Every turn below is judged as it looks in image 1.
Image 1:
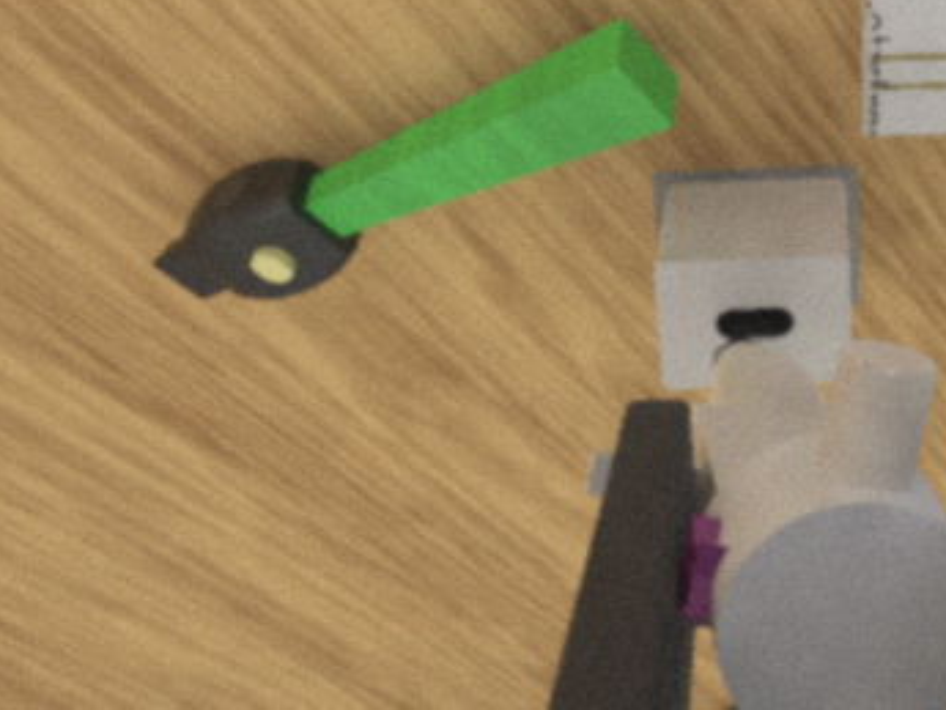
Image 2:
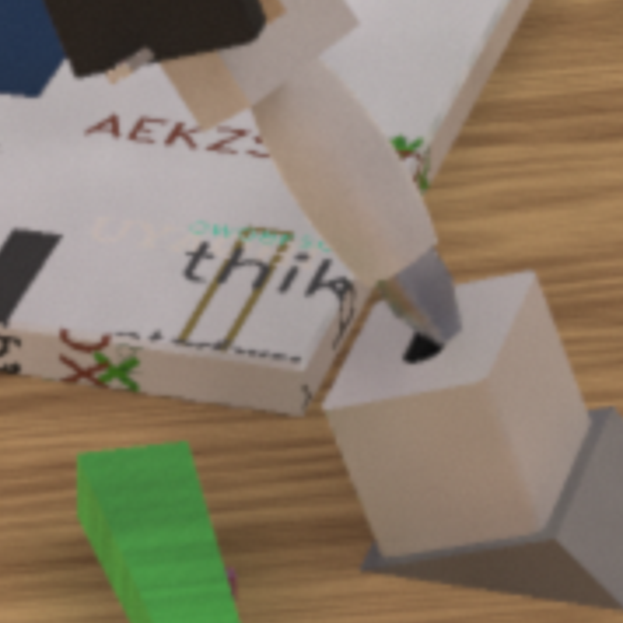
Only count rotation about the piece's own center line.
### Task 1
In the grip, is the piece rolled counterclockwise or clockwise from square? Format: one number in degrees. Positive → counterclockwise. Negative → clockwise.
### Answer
-14

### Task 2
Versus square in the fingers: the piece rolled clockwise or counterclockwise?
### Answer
Clockwise
